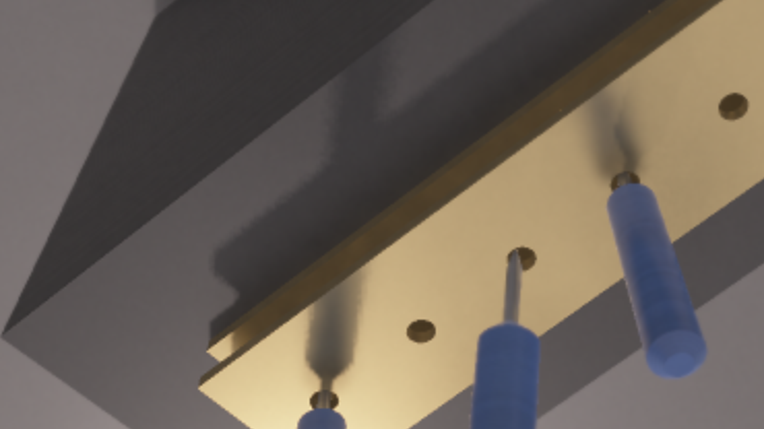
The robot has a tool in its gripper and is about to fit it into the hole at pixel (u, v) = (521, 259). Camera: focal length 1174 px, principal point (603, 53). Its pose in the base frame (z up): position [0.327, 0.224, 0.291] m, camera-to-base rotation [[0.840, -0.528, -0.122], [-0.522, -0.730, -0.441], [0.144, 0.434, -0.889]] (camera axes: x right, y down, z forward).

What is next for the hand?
Tilt the tool's back end 9° right and 14° to the near side, pivoting on its tip. Move the tool 19 mm to the far side. Then slide it straight in.
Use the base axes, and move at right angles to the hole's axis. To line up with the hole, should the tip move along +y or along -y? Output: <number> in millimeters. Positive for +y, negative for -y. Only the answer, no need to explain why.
-17
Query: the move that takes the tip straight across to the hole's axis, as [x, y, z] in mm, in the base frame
[-8.1, -17.1, 0.0]
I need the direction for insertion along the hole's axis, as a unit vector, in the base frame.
[0.00, 0.00, -1.00]
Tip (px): (515, 250)
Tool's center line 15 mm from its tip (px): (508, 345)
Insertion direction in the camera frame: [-0.14, -0.43, 0.89]
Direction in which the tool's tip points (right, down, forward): [0.00, -0.65, 0.76]
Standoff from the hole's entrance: 24 mm
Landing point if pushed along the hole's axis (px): (503, 157)
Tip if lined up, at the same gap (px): (535, 360)
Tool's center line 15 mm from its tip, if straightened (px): (525, 322)
